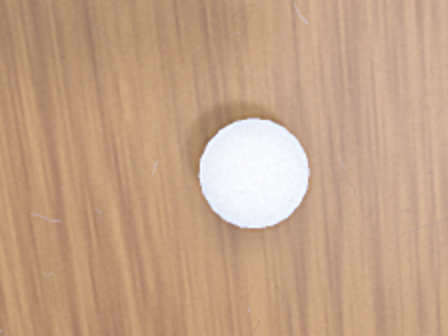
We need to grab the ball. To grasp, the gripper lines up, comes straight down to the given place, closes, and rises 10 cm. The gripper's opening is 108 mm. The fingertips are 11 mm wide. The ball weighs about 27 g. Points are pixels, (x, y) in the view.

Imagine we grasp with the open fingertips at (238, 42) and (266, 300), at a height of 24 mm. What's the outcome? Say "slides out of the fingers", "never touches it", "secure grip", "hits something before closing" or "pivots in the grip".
secure grip
